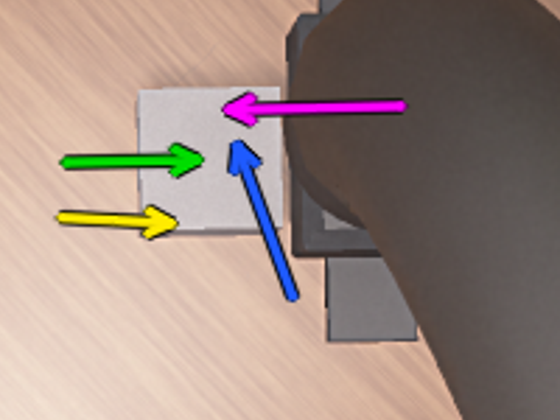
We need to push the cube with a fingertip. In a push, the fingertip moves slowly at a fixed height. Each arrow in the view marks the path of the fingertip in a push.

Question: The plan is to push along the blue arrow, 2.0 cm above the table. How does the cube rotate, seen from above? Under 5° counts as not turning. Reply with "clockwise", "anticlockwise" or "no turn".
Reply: anticlockwise

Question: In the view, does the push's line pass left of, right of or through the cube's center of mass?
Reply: Right of it

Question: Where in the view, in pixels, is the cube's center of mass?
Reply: (207, 163)

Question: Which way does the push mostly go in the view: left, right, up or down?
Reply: up

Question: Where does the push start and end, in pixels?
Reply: From (292, 296) to (237, 145)
